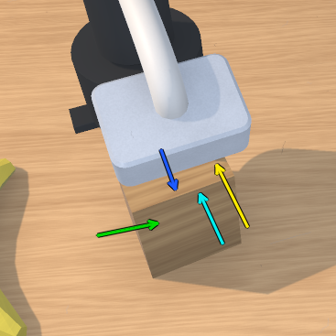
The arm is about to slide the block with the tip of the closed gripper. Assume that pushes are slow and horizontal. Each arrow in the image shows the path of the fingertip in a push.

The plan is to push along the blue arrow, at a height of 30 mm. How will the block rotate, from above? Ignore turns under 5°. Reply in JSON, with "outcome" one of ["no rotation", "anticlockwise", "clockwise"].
{"outcome": "no rotation"}
